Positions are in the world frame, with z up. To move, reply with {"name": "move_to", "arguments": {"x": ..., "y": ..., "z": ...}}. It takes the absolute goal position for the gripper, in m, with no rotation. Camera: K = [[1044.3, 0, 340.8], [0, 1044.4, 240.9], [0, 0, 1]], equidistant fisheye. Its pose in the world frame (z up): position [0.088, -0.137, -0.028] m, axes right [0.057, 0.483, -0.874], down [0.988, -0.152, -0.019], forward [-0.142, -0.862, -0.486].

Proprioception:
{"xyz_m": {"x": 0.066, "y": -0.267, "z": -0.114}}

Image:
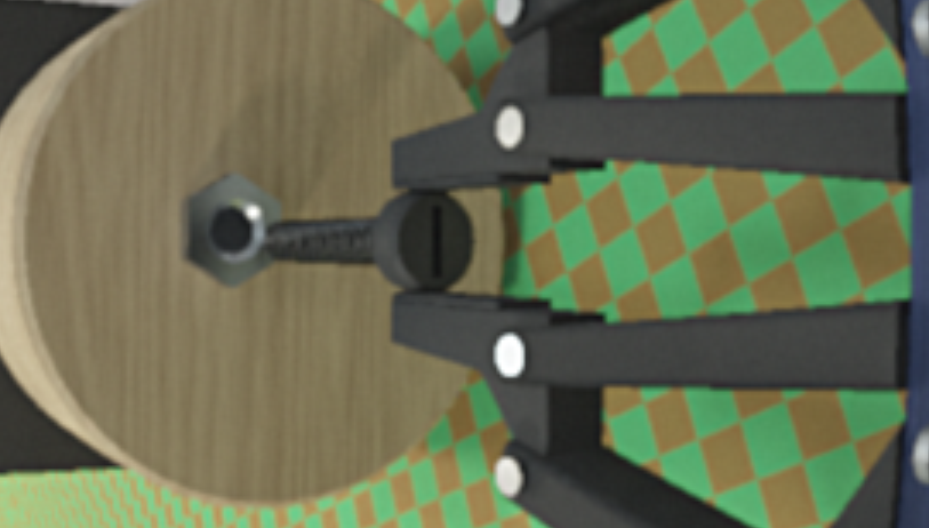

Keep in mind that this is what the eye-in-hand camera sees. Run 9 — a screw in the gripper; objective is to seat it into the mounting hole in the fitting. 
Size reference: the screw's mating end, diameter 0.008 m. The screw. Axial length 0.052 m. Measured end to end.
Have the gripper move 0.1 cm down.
{"name": "move_to", "arguments": {"x": 0.066, "y": -0.267, "z": -0.115}}
